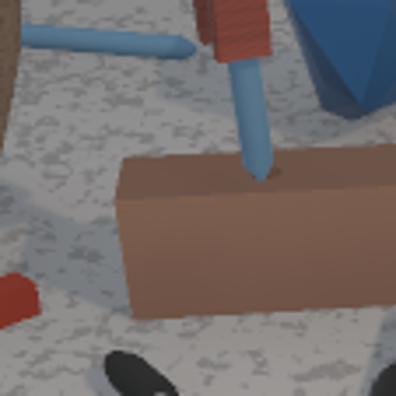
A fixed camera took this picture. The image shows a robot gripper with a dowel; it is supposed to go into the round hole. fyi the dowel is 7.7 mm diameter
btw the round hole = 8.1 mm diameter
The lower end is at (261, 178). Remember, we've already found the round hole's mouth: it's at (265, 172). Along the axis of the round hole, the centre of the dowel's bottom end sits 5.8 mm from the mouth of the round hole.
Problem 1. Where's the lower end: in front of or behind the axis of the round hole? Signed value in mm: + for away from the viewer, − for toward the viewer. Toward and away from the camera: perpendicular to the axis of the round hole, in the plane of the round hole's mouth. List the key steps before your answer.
Lower end at (261, 178), round hole at (265, 172)
Gap along the axis ≈ 5.8 mm
Pushed straight in, it lands at (263, 199)
Its miss has a component of 26.8 px toward the viewer
Scale that way ≈ 1.62 px/mm
Offset = 26.8 / 1.62 = 16.5 mm
Answer: -16.5
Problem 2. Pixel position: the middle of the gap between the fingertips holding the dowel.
(235, 46)
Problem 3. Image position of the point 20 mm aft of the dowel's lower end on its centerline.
(250, 105)
